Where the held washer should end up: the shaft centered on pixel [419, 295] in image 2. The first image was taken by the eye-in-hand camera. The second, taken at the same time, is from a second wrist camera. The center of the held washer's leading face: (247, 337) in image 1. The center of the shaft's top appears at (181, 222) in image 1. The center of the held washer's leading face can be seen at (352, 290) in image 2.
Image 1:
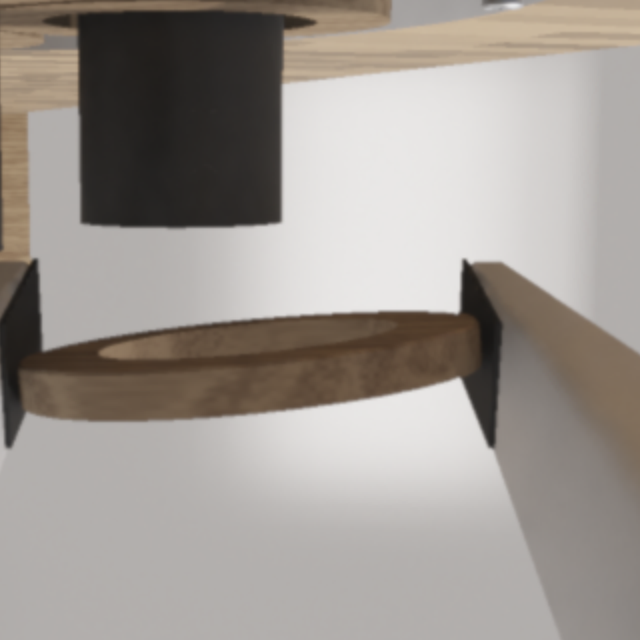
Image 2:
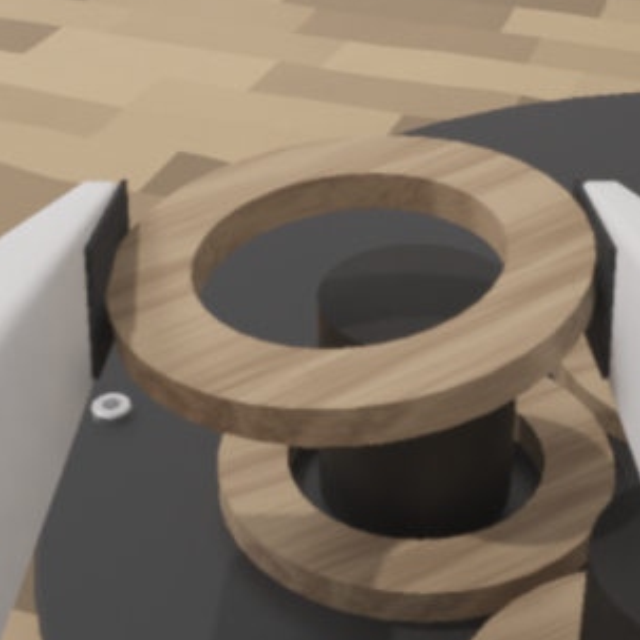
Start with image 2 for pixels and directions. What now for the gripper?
Tilt the held washer's rear end 5 degrees right and 3 degrees away from the camera, pivoting on its leading end. Move the held washer 7.1 mm right and 16.9 mm away from the camera. Then push it straight on.
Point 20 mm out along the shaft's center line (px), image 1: (182, 392)
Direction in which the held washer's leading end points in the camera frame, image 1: [-0.09, -0.99, -0.07]
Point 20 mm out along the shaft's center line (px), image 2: (424, 137)
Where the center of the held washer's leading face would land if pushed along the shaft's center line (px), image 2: (352, 381)
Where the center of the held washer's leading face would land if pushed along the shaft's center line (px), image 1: (247, 231)

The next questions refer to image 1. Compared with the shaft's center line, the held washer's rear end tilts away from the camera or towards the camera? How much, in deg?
3 degrees towards

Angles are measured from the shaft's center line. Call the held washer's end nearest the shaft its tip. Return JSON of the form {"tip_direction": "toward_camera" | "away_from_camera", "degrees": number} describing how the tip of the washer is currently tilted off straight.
{"tip_direction": "away_from_camera", "degrees": 3}

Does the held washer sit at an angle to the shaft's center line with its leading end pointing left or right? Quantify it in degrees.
5 degrees left

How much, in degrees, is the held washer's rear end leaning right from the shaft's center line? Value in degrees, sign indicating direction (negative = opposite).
5

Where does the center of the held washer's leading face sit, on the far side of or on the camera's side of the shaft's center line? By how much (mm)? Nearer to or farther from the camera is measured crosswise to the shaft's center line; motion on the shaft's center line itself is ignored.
16.9 mm to the camera's side

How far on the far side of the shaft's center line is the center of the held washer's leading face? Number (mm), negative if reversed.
-16.9
